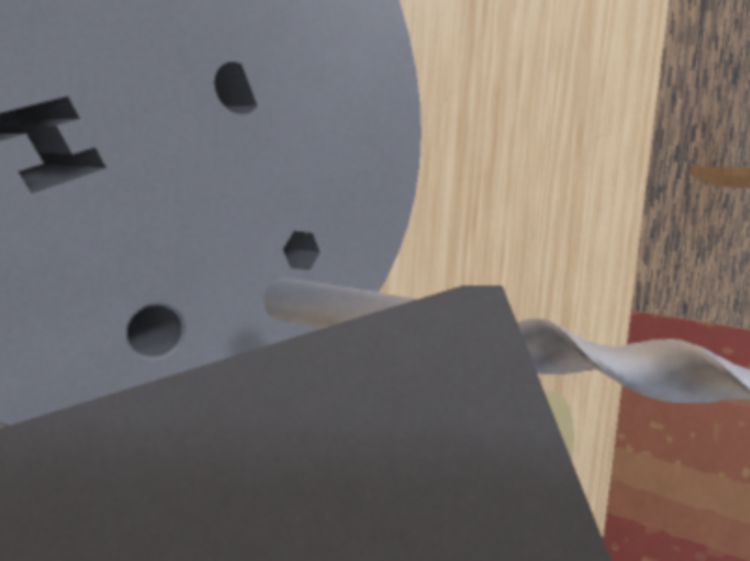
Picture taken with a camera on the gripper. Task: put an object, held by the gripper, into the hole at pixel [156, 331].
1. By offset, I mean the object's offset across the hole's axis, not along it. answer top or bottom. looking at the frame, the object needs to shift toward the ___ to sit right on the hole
bottom
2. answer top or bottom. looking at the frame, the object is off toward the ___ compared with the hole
top
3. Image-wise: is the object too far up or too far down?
Too far up
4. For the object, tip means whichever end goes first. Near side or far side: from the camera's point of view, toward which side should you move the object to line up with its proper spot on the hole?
Near side
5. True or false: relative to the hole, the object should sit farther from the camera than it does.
False
